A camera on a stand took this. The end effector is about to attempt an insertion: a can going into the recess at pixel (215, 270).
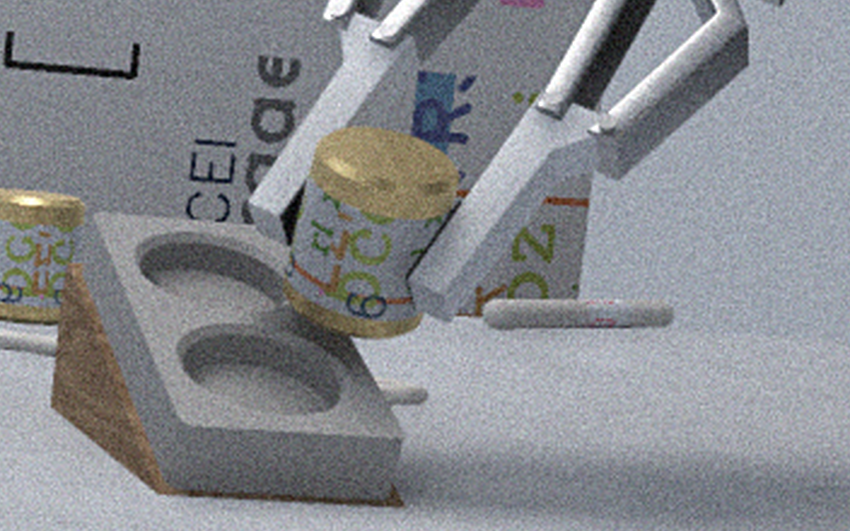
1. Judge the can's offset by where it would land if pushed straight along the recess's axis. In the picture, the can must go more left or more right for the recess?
More left
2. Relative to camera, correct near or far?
Far
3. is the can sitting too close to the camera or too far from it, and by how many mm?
too close to the camera, 16.0 mm
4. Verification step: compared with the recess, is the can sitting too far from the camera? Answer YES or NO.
NO
